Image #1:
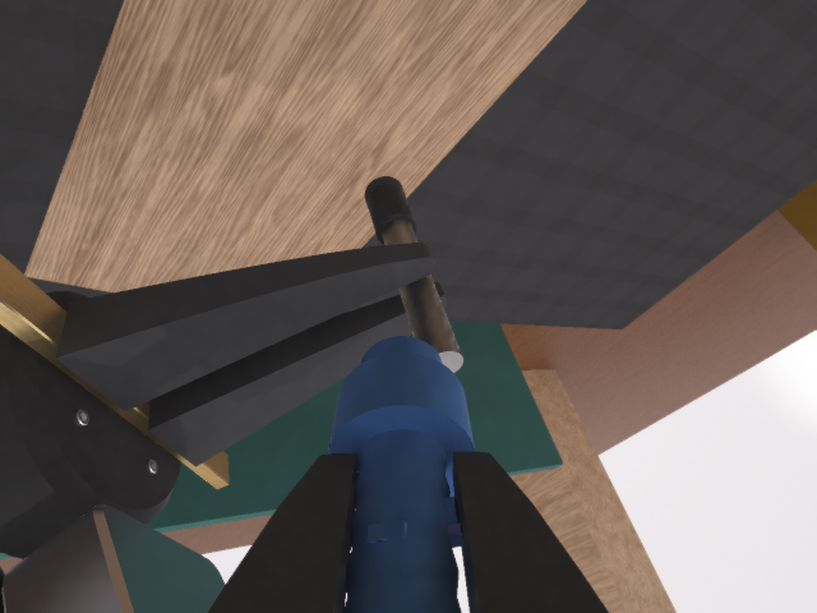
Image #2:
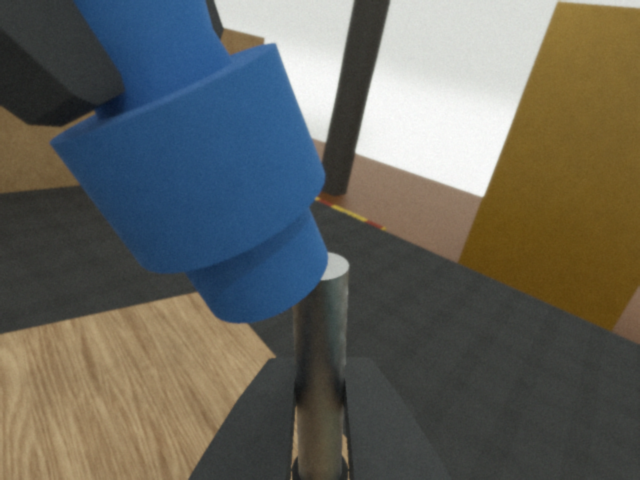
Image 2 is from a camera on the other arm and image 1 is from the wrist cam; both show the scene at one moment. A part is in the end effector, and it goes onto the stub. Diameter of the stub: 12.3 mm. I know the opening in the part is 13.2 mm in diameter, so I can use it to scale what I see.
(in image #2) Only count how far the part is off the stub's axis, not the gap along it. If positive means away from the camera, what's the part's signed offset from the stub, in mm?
-11.1 mm
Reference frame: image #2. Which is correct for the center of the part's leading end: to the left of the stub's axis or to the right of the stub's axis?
Left
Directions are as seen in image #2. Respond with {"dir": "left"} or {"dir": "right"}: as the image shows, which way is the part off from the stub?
{"dir": "left"}
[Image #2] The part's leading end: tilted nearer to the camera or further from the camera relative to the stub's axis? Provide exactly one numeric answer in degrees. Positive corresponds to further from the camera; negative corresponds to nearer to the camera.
+6
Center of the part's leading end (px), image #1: [401, 370]
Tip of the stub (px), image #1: [443, 364]
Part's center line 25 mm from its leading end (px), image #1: [401, 433]
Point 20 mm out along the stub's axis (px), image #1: [463, 422]
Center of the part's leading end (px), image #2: [268, 276]
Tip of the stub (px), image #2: [320, 265]
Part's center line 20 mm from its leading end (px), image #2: [216, 180]
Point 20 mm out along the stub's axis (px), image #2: [320, 173]
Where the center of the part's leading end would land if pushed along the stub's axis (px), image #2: [269, 295]
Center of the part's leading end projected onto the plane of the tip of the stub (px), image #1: [398, 359]
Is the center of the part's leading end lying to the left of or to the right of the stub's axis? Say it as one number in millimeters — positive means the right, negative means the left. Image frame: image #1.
-12.0
